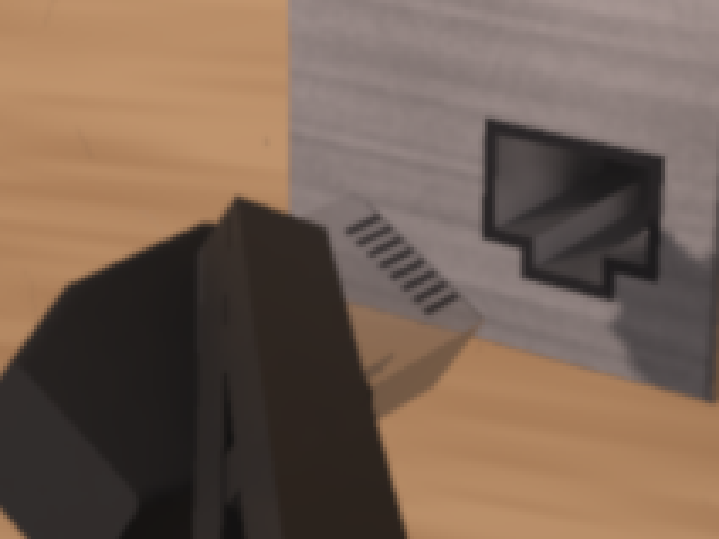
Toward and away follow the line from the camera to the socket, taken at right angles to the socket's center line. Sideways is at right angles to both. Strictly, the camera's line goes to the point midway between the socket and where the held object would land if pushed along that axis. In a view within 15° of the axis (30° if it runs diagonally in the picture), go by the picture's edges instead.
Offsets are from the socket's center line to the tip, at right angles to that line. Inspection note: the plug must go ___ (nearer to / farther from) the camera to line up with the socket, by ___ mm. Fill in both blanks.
Farther from, 0.7 mm
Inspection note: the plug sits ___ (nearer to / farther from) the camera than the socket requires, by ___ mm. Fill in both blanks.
Nearer to, 0.7 mm
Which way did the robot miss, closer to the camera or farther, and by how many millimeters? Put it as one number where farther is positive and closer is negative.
-0.7 mm
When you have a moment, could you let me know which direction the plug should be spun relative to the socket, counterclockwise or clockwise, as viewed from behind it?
Counterclockwise
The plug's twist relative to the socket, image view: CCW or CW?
CW
